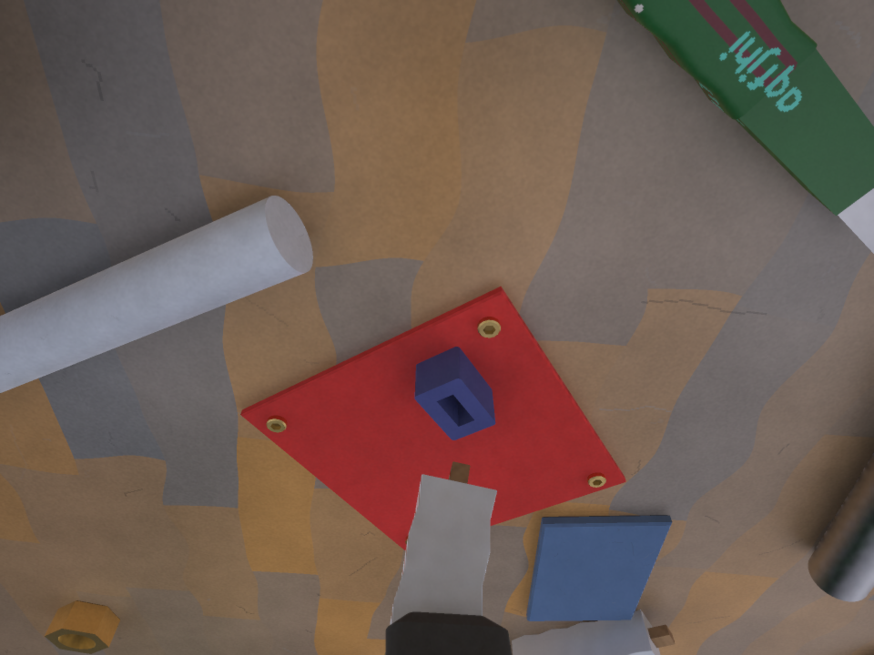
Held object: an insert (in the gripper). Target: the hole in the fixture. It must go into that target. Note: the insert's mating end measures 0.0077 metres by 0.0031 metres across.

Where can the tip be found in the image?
(458, 474)

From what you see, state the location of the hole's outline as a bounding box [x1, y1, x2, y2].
[436, 394, 474, 426]

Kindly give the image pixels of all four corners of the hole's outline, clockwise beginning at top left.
(436, 401), (453, 394), (474, 420), (458, 426)

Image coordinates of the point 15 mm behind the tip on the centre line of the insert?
(444, 557)

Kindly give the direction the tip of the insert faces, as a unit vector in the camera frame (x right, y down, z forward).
[0.17, -0.69, 0.71]

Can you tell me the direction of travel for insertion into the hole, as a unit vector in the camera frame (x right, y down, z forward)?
[0.00, -0.63, 0.78]

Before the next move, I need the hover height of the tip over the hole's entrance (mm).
11 mm

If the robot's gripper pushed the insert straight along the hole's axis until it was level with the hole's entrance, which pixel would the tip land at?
(456, 426)

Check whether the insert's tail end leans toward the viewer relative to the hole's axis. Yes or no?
no

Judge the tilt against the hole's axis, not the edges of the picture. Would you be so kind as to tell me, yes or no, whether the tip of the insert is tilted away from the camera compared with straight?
No

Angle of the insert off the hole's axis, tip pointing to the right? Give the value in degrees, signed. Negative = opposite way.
10

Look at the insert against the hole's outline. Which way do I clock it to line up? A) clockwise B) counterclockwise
B

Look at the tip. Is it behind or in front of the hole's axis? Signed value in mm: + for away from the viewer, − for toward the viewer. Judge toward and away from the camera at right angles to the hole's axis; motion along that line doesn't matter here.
4

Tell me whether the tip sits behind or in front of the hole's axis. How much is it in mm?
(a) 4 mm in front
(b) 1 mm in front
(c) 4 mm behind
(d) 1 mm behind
c

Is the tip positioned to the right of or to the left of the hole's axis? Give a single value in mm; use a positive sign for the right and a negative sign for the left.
0
